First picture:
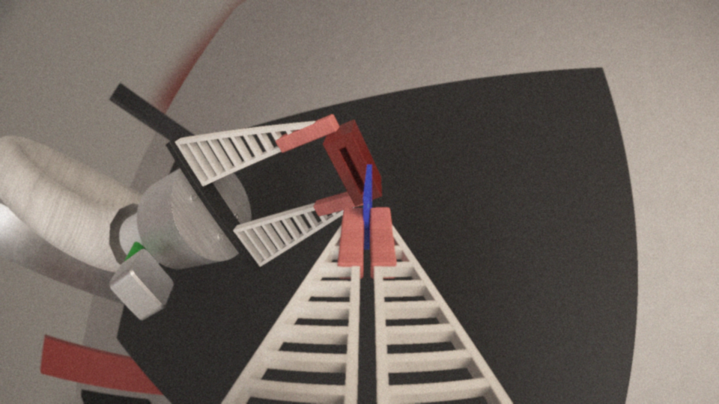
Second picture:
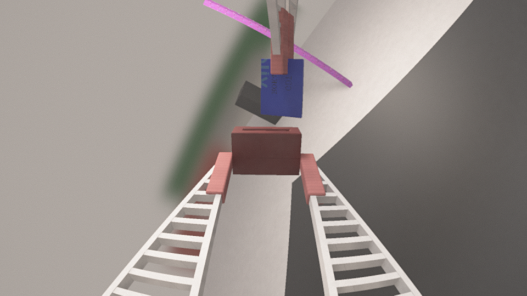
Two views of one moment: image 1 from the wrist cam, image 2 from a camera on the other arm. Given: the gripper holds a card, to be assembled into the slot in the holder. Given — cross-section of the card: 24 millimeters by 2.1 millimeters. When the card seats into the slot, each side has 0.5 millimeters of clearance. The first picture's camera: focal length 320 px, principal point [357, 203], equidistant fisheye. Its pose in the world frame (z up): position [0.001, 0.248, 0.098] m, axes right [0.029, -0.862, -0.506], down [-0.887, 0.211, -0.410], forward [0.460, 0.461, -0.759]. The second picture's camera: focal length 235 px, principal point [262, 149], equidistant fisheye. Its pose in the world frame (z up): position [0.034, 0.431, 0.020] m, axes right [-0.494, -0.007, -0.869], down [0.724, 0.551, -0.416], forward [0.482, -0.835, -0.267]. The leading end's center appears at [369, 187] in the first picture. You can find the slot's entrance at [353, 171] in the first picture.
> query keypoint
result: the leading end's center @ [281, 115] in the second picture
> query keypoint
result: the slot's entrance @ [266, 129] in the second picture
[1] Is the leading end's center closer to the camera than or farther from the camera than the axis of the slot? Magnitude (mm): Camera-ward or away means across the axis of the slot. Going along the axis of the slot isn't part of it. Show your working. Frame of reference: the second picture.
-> The second picture: leading end at [281, 115], slot at [266, 129]
The first picture: leading end at [369, 187], slot at [353, 171]
Let g be the gap along the axis, d the offset away from the second picture's camera, and s the offset to the right in the second picture
s ≈ 7.9 mm
In the second picture it looks 7.8 mm out along the axis: 0.97 g + 0.24 d - 0.01 s = 7.8
In the first picture it looks 8.8 mm across the axis (right is positive): 0.86 d + 0.51 s = 8.8
Solving: g = 6.8 mm, d = 5.5 mm
Answer: 5.5 mm farther

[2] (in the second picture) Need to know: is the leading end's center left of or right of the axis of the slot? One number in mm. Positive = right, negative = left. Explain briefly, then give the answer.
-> Leading end at [281, 115], slot at [266, 129]
Gap along the axis ≈ 6.8 mm
Pushed straight in, it lands at [280, 127]
Its miss has a component of 14.1 px right
Scale that way ≈ 1.79 px/mm
Offset = 14.1 / 1.79 = 7.9 mm
Answer: 7.9

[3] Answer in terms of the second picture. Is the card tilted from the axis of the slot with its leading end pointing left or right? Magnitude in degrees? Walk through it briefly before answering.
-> Leading end at [281, 115]
20 mm back along its center line: [281, 80]
If it were straight, that would be at [281, 80]
The difference has a component of 0.1 px left
At about 1.83 px/mm, that's 0.1 / 1.83 = 0.1 mm
Its back end leans asin(0.1 / 20) = 0° that way
Answer: 0°

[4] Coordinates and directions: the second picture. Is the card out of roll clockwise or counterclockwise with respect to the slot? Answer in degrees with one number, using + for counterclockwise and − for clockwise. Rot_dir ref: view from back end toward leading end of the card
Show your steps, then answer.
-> Across its leading end, its midline runs from [261, 113] to [301, 118]
Matched to the slot, that would run from [259, 115] to [302, 116]
So it's rolled about 23° clockwise
Answer: -23
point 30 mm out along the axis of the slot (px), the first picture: [348, 201]
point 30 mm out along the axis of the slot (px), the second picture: [267, 74]
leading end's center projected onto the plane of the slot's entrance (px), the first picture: [369, 181]

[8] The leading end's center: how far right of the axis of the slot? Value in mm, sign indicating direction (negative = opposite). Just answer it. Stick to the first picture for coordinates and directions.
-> 8.5

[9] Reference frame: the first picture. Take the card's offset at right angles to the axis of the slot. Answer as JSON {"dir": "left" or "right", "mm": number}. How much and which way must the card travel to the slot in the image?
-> {"dir": "left", "mm": 8.5}
